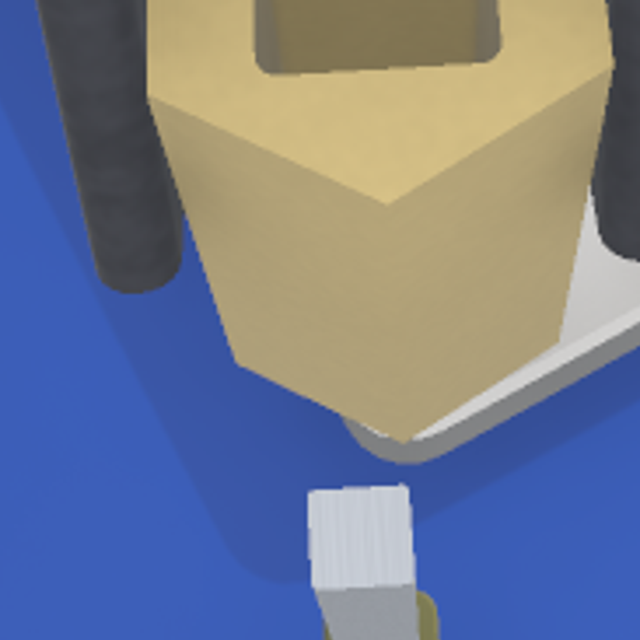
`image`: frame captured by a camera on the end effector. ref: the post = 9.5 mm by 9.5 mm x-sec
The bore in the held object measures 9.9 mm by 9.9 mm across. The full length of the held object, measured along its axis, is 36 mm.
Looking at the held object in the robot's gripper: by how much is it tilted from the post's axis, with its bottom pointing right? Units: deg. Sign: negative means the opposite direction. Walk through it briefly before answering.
Bottom at (391, 268)
30 mm back along its center line: (376, 28)
If it were straight, that would be at (376, 28)
The difference has a component of 0.0 px right
At about 22.84 px/mm, that's 0.0 / 22.84 = 0.0 mm
Its rear end leans asin(0.0 / 30) = 0° that way
Answer: 0

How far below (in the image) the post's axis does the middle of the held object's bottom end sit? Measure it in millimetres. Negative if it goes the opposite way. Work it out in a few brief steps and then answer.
Bottom at (391, 268), post at (360, 537)
Gap along the axis ≈ 64.8 mm
Pushed straight on, it lands at (408, 512)
Its miss has a component of 25.5 px up in the image
Scale that way ≈ 10.47 px/mm
Offset = 25.5 / 10.47 = 2.4 mm
Answer: -2.4
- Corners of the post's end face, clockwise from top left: (306, 490), (408, 484), (415, 583), (312, 590)
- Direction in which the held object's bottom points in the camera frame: [-0.01, 0.46, 0.89]
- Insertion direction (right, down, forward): [-0.01, 0.46, 0.89]
